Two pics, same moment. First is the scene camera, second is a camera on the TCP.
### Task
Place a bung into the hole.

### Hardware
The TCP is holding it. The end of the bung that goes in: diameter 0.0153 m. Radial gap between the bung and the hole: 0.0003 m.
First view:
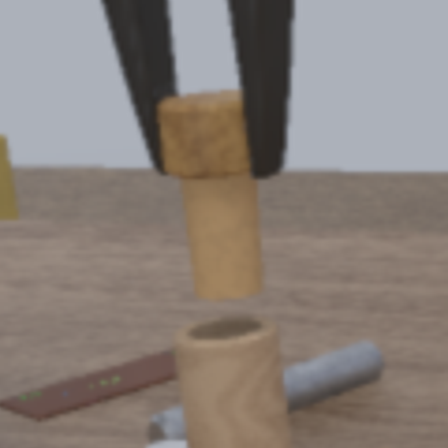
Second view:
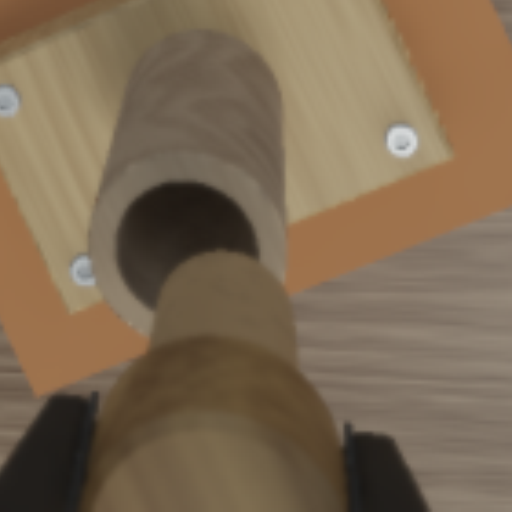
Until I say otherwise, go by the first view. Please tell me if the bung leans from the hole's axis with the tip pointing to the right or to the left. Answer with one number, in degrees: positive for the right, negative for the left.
-1
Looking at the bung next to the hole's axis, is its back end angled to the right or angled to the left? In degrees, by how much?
1° right
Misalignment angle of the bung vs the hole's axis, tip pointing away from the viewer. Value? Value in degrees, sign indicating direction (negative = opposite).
-2
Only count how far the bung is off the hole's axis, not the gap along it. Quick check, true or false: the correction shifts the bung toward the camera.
False
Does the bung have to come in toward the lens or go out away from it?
out
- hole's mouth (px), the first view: (225, 329)
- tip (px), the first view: (229, 291)
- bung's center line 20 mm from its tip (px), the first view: (220, 196)
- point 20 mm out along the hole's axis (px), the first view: (213, 236)
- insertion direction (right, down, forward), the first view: [0.10, 0.95, 0.29]
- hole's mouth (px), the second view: (186, 251)
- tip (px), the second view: (225, 319)
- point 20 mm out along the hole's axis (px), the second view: (175, 343)
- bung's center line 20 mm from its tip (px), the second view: (219, 419)
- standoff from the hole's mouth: 9.2 mm
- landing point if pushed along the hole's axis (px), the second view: (227, 278)
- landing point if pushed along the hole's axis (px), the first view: (235, 334)
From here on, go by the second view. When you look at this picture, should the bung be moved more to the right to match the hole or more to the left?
left
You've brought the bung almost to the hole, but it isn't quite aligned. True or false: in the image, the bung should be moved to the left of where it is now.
True
